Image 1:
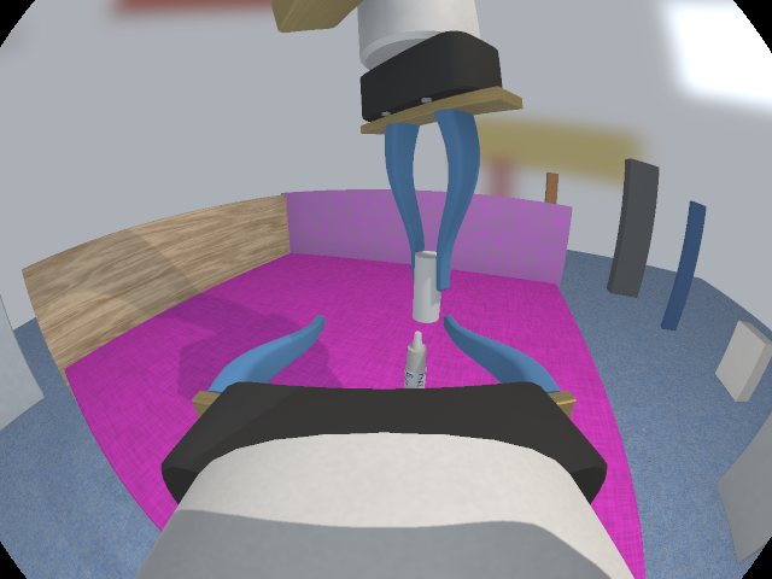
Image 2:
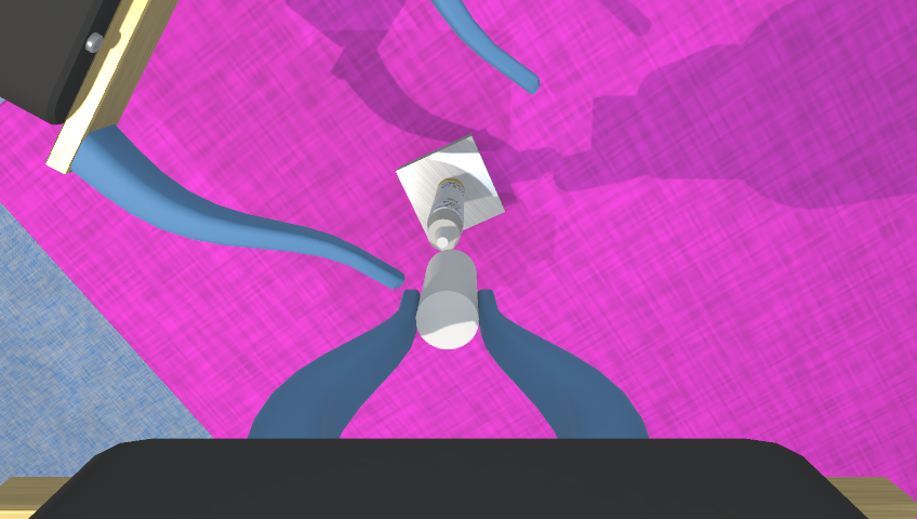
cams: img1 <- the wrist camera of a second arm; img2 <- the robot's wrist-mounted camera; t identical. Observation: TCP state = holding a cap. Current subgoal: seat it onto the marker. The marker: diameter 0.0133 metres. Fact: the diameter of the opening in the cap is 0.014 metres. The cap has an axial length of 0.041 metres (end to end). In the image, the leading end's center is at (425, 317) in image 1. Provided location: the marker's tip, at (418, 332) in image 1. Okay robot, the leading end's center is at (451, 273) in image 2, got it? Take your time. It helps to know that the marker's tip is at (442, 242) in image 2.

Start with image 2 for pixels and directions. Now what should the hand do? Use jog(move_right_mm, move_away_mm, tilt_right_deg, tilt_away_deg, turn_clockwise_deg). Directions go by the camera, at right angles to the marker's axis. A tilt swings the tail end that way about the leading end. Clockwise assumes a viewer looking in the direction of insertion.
jog(-4.2, -8.2, 0, 0, 0)
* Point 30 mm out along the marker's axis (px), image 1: (420, 288)
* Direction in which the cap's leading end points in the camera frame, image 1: [0.00, 0.92, 0.39]
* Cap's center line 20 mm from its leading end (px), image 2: (449, 293)
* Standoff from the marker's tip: 7.2 mm
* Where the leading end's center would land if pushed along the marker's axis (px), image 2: (451, 266)
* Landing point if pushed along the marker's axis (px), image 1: (425, 326)
